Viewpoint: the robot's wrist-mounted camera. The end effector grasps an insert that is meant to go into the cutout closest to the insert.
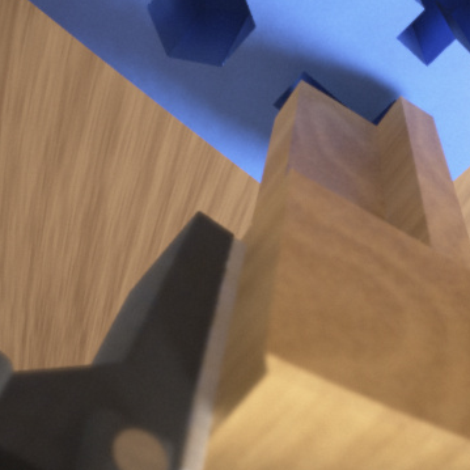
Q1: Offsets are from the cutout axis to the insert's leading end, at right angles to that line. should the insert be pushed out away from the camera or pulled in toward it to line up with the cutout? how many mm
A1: pushed out away from the camera, 2.2 mm
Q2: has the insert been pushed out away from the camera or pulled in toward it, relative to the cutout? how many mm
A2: pulled in toward the camera, 2.2 mm
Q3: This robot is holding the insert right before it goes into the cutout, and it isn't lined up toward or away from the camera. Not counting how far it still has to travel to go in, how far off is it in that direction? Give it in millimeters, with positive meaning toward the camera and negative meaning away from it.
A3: +2.2 mm
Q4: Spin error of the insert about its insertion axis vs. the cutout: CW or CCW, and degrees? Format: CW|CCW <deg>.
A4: CCW 9
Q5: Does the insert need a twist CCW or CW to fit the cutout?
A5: It needs a 9° twist CW.
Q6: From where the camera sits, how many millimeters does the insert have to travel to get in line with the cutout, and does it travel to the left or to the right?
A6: 1.9 mm, to the left
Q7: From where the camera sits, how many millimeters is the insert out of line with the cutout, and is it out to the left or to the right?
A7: 1.9 mm, to the right
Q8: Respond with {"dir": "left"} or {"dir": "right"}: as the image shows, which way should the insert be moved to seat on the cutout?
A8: {"dir": "left"}
